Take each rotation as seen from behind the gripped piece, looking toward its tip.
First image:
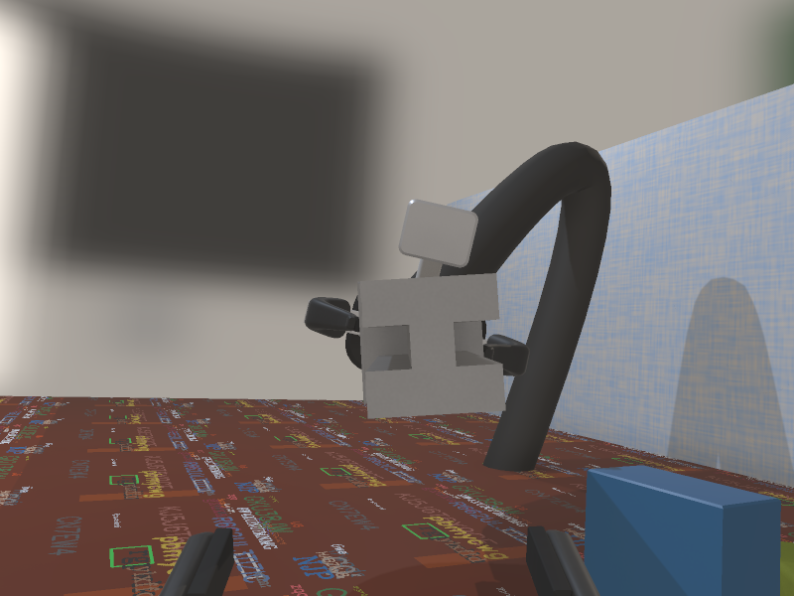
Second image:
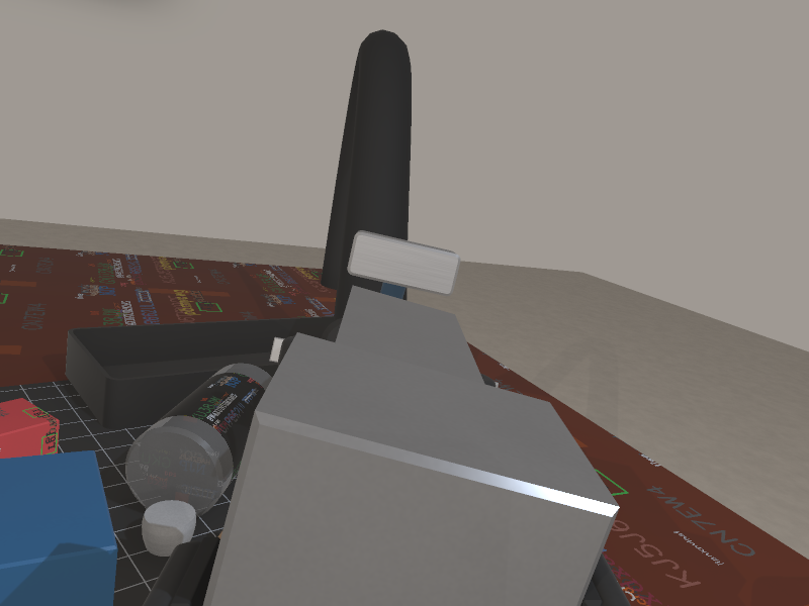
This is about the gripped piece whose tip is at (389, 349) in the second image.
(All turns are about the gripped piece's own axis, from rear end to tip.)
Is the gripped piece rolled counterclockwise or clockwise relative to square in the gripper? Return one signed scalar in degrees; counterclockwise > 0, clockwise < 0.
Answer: -16
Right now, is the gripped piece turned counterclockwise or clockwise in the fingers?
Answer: clockwise
